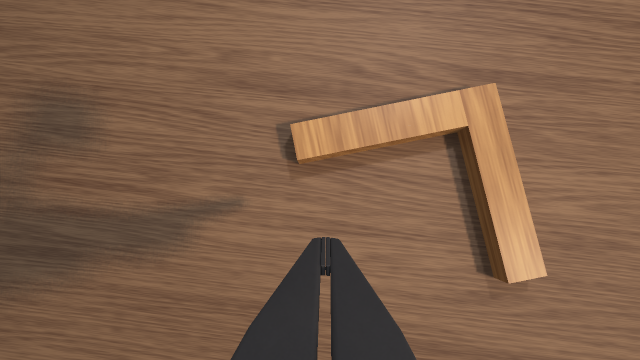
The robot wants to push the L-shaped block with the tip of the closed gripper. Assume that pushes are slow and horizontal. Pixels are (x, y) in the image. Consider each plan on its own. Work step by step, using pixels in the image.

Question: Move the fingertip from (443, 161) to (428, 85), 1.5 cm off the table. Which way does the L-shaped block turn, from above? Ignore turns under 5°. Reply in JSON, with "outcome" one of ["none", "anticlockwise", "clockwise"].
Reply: Center of mass: (438, 155)
Looking along the push, its line passes 0.1 cm right of the center of mass.
That leaves almost no lever to turn it.
Answer: {"outcome": "none"}

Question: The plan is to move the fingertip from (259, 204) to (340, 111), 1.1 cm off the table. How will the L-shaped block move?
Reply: Center of mass: (438, 155)
Looking along the push, its line passes 8.0 cm left of the center of mass.
Pushing on the left turns it clockwise.
Answer: It slides, and turns clockwise by about 15° (seen from above).

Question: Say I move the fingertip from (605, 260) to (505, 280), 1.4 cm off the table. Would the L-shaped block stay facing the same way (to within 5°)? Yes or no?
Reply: Center of mass: (438, 155)
Looking along the push, its line passes 9.9 cm left of the center of mass.
Pushing on the left turns it clockwise.
Answer: No

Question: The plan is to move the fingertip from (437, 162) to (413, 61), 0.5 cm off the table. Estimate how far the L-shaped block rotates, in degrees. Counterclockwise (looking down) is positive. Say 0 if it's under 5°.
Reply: Center of mass: (438, 155)
The line of the push goes through the center of mass.
That leaves almost no lever to turn it.
Answer: 0
